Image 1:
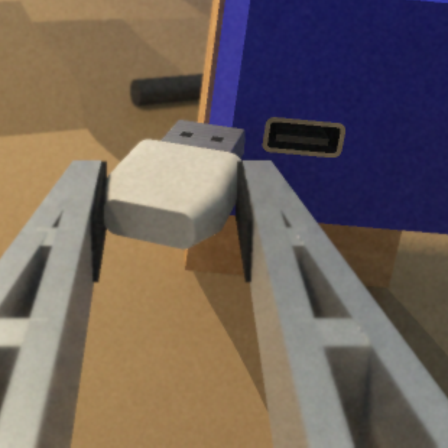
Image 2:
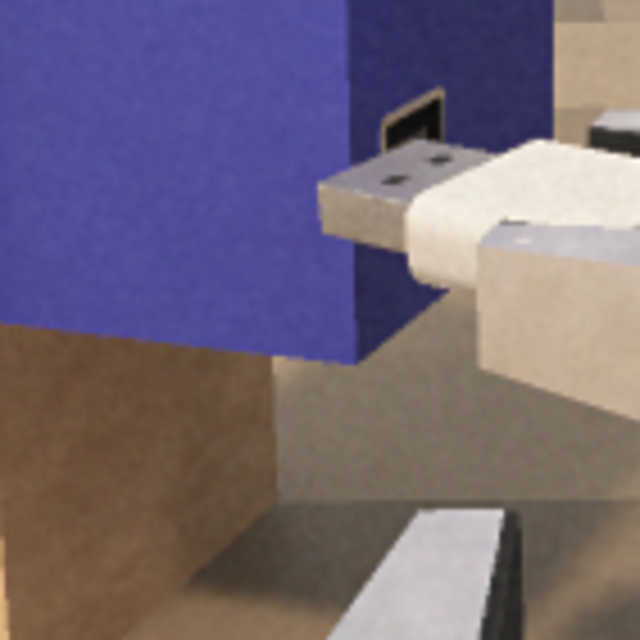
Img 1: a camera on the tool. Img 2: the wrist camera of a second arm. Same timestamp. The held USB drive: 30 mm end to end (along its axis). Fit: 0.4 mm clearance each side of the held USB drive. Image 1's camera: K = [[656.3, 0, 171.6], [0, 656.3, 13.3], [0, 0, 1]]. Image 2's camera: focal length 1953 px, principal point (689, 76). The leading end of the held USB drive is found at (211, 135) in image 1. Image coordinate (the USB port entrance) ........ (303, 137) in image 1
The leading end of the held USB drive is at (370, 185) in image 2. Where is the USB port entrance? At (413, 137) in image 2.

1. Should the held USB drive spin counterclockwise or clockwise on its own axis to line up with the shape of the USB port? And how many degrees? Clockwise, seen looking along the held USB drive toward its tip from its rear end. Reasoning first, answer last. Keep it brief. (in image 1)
Across its tip, its midline runs from (178, 130) to (245, 141)
Matched to the USB port, that would run from (178, 127) to (244, 144)
So it's rolled about 6° counterclockwise
Final answer: 6 degrees clockwise

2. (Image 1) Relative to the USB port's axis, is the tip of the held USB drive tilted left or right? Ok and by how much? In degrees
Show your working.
Tip at (211, 135)
20 mm back along its center line: (172, 189)
If it were straight, that would be at (219, 200)
The difference has a component of 42.6 px left
At about 6.86 px/mm, that's 42.6 / 6.86 = 6.2 mm
Its rear end leans asin(6.2 / 20) = 18° that way, so its tip points right
Final answer: 18 degrees right

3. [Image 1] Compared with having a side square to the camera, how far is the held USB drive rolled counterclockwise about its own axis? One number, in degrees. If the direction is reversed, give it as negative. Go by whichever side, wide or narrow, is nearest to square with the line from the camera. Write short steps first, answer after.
Across its tip, its midline runs from (178, 130) to (245, 141)
Square to the camera, that would run from (183, 115) to (239, 157)
So it's rolled about 31° counterclockwise
Final answer: 31

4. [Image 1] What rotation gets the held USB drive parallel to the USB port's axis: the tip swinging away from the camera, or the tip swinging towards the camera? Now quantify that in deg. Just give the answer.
9 degrees towards

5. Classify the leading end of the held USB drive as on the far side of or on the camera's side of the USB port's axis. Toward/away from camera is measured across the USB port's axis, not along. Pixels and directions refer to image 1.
Camera's side

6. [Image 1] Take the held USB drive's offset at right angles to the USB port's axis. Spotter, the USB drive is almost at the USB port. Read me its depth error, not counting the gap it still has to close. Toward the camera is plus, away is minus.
+6.8 mm
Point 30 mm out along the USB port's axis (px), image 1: (346, 241)
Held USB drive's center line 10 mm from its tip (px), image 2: (460, 204)
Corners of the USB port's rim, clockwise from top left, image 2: (383, 126), (440, 94), (441, 148), (385, 183)
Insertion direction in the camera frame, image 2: [-0.96, -0.07, 0.26]
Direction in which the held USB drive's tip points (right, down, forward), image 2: [-0.81, -0.12, 0.57]
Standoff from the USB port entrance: 3.7 mm
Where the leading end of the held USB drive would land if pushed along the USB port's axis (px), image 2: (330, 181)
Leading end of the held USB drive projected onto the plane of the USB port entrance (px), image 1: (209, 126)

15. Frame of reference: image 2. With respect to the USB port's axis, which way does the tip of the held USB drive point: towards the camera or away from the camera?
Away

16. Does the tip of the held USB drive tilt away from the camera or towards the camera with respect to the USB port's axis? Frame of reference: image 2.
Away
